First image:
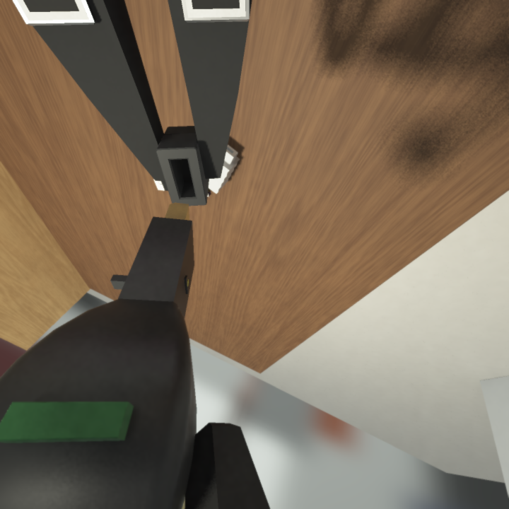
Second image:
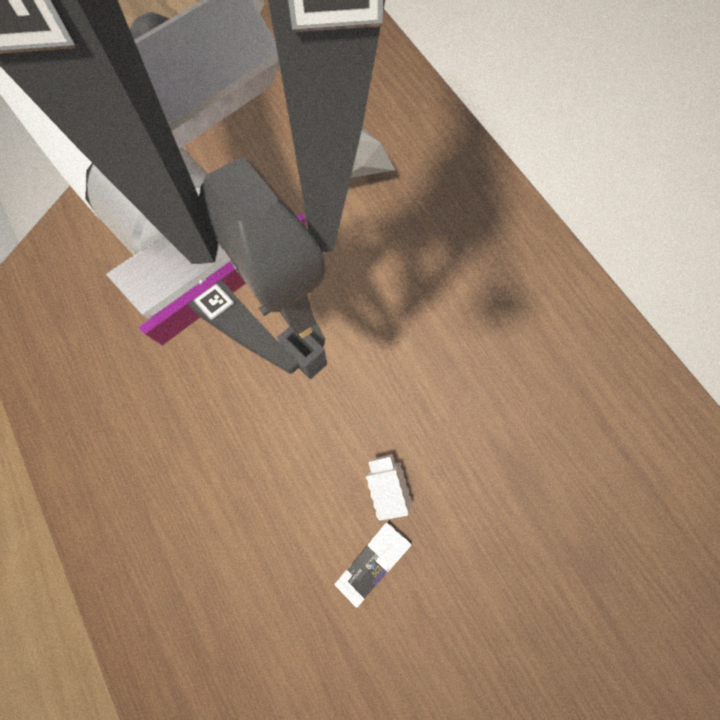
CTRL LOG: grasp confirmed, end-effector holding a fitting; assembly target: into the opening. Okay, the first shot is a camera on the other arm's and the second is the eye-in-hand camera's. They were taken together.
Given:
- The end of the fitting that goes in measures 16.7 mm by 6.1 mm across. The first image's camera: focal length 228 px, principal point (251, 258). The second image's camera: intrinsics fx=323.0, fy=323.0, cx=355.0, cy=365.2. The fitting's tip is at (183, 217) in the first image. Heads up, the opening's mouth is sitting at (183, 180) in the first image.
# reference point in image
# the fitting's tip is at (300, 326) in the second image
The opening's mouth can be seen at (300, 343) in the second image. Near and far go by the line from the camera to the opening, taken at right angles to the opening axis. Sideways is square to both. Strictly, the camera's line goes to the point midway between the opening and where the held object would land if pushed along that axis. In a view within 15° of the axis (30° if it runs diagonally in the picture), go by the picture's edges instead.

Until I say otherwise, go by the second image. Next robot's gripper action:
Swing the fitting's tail end 2° right, pivoting on its tip. Roll it 9° counterclockwise, as seen from its tail end. Shift the fitting 2.9 mm left and 1.6 mm farther from the camera. Then slide it straight in.

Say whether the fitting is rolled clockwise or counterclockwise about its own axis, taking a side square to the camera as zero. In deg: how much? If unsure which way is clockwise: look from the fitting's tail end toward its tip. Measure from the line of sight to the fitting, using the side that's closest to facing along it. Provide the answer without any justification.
11° counterclockwise

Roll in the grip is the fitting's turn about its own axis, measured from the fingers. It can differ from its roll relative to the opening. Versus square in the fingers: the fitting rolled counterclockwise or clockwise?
counterclockwise

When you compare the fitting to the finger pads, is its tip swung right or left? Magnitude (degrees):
1° right
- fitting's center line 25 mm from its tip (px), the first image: (168, 269)
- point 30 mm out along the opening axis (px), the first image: (172, 225)
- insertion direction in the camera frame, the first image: [-0.07, -0.74, 0.67]
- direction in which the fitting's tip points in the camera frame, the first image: [-0.03, -0.74, 0.68]
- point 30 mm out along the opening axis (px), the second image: (291, 318)
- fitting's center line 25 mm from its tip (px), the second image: (289, 302)
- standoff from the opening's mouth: 22.5 mm
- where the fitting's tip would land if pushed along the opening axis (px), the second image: (305, 344)
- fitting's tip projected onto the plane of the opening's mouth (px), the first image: (189, 185)
